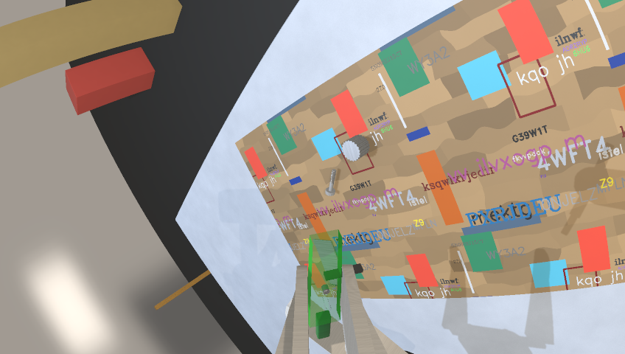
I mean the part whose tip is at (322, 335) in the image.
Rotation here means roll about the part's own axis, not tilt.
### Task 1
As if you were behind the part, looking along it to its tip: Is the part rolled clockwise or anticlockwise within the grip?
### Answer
Anticlockwise
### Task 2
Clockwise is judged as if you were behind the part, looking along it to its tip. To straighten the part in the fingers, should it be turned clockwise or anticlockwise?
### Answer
Clockwise
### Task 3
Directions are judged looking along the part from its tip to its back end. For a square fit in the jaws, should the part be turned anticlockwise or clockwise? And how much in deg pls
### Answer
Anticlockwise, 14 degrees
